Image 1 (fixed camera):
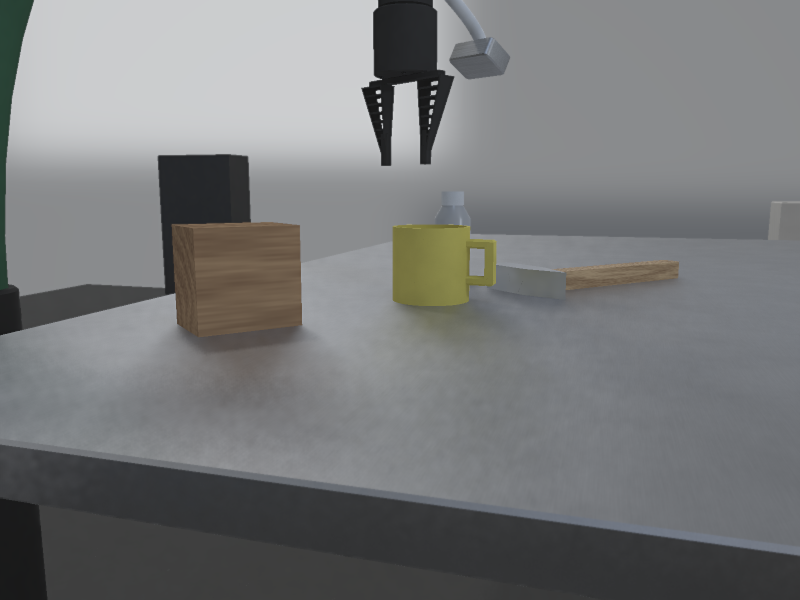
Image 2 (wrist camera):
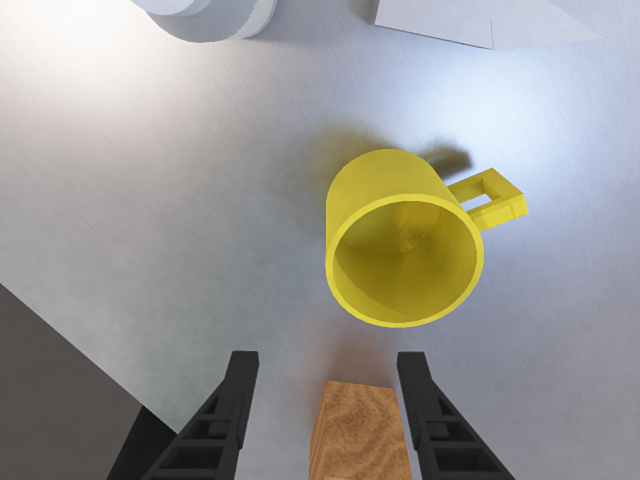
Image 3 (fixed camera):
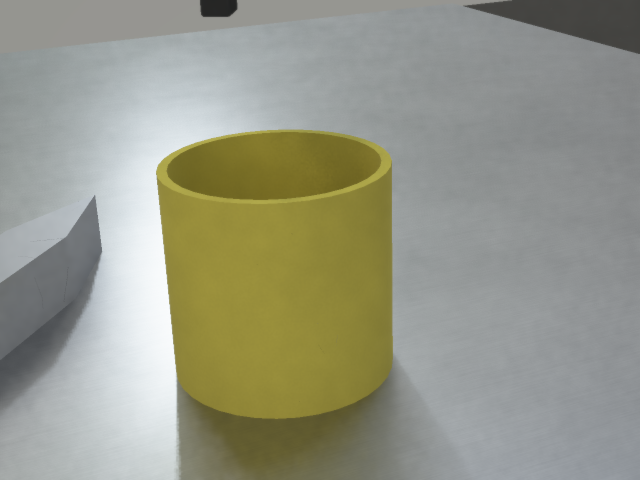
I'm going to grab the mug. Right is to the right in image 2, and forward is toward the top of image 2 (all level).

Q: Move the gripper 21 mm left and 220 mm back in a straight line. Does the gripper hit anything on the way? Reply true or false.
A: false
